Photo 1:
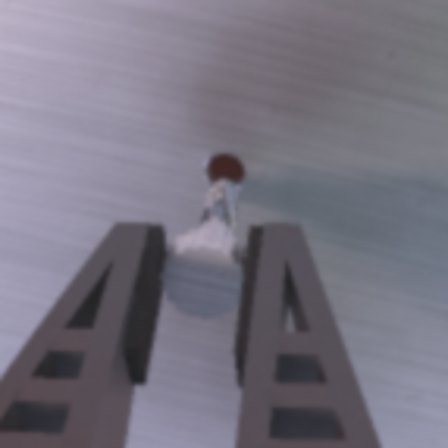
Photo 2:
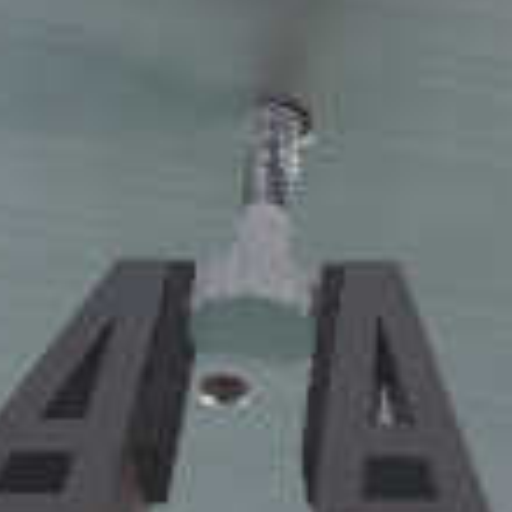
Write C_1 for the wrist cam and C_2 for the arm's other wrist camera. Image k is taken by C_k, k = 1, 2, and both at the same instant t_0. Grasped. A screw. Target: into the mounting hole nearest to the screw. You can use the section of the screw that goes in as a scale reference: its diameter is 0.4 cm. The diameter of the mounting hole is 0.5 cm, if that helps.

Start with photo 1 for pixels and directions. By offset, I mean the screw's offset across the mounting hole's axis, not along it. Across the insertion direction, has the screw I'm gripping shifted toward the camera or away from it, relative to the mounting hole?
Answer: It has shifted away from the camera.

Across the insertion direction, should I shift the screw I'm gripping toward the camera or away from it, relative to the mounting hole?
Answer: I should shift it toward the camera.

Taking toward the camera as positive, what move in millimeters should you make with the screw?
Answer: 2.0 mm

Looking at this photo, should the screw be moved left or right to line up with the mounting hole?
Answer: It should be moved left.
